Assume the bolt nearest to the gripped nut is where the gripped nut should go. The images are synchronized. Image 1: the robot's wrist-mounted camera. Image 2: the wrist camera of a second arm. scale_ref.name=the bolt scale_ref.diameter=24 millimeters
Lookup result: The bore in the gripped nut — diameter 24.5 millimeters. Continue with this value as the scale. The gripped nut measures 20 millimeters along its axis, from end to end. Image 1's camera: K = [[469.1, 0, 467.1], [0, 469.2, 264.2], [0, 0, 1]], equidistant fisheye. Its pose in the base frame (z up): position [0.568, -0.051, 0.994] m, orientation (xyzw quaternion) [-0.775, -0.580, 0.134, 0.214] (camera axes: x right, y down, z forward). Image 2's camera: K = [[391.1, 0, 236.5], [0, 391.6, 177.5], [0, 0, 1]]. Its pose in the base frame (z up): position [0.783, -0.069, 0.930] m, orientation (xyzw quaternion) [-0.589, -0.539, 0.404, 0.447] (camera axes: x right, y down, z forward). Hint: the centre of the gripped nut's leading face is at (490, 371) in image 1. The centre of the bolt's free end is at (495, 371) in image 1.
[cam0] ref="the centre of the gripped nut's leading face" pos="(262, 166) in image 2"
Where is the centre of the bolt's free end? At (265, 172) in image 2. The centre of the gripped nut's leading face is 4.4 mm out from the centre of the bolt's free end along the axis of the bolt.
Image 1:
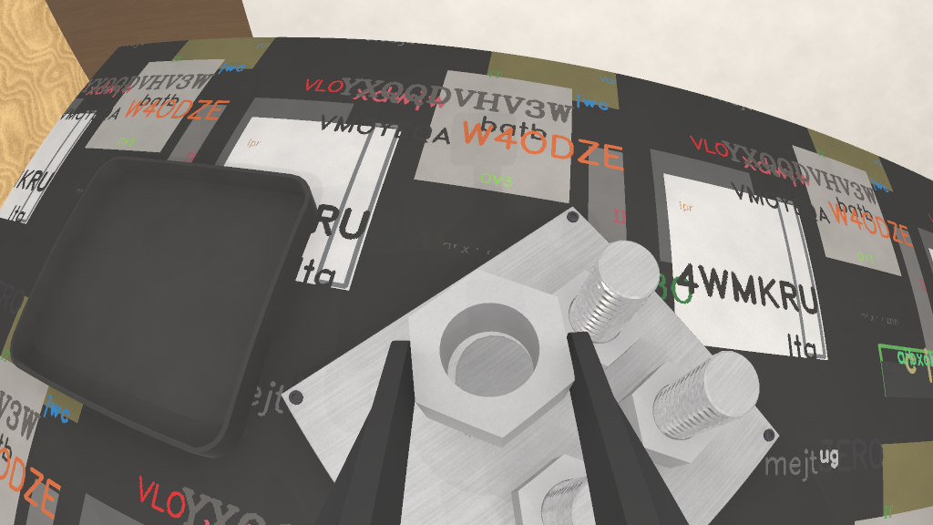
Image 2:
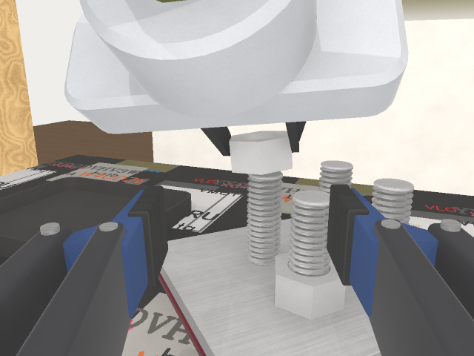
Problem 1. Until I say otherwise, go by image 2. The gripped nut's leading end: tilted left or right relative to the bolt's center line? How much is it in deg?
right, 6°

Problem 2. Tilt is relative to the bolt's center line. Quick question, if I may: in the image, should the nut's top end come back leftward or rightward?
It should come back 6° rightward.

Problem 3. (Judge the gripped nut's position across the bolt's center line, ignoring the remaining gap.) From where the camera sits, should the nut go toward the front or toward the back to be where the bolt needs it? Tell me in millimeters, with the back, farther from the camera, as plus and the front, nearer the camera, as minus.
+1.0 mm

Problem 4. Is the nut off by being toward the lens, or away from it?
Toward the lens, 1.0 mm.

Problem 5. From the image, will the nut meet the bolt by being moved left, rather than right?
No

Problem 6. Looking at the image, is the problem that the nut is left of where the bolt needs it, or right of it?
It's left of it.
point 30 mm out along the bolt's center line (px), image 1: (507, 336)
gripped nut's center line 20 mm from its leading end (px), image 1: (489, 348)
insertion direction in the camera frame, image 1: [-0.04, 0.49, 0.87]
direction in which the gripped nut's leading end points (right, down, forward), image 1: [0.06, 0.49, 0.87]
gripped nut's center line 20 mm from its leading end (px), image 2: (260, 136)
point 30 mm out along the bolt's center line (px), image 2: (266, 127)
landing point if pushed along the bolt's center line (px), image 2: (262, 172)
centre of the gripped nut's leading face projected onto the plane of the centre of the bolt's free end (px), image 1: (489, 375)
